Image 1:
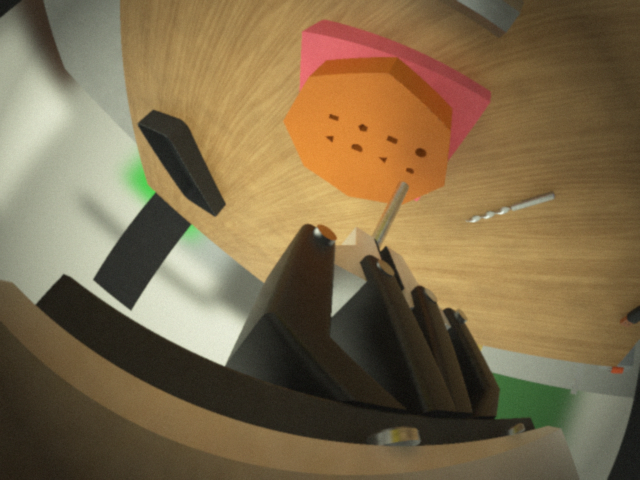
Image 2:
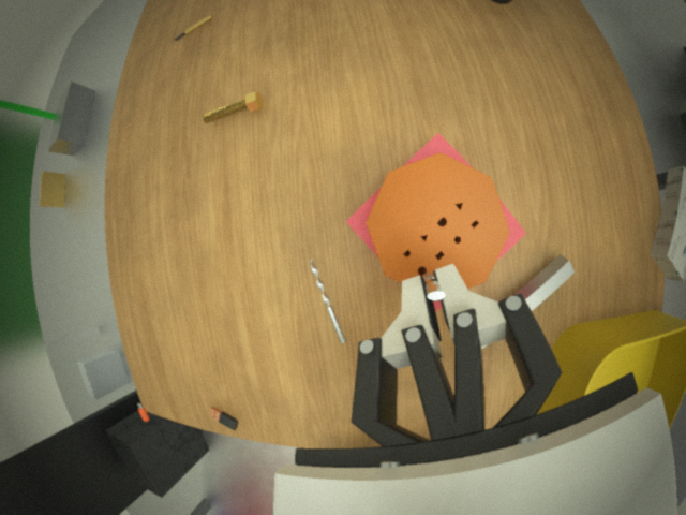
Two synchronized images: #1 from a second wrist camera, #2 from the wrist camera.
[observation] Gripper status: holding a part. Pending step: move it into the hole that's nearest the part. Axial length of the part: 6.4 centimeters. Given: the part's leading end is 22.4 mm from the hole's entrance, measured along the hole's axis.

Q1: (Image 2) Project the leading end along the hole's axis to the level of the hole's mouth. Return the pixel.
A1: (428, 268)
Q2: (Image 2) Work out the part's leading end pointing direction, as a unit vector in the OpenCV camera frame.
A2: [0.29, -0.03, 0.96]
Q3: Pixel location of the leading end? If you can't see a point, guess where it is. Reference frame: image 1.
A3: (403, 184)
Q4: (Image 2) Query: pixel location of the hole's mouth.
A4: (422, 271)
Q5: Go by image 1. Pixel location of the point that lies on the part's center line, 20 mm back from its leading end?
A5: (382, 229)
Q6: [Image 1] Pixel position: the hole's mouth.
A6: (420, 152)
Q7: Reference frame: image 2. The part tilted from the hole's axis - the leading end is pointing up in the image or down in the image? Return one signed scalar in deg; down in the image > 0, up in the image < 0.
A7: 8
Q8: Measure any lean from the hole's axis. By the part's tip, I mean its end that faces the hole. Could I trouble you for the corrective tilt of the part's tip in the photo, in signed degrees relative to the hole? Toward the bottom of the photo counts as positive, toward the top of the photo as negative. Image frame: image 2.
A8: -8°
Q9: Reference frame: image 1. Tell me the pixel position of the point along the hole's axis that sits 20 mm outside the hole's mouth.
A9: (412, 186)
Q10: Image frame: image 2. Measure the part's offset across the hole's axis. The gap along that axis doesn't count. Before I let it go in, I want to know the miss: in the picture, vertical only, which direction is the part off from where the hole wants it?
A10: Up
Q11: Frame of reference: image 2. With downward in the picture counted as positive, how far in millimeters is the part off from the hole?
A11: -1 mm
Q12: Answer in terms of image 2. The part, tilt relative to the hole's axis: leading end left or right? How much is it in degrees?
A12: 0°
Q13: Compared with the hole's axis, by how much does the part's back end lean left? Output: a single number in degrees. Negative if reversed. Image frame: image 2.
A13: 0
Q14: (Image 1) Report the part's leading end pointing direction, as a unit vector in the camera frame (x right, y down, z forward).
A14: [0.49, -0.83, 0.25]
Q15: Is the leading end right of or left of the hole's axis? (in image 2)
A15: right
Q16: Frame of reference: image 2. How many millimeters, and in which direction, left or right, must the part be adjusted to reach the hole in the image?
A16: 4 mm, left
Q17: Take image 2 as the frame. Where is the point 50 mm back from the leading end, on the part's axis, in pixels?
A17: (433, 289)
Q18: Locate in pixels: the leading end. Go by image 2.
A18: (429, 277)
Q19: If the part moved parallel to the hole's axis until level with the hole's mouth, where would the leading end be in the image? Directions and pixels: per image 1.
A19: (414, 146)
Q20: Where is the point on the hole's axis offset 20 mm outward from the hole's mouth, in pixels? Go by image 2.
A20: (421, 278)
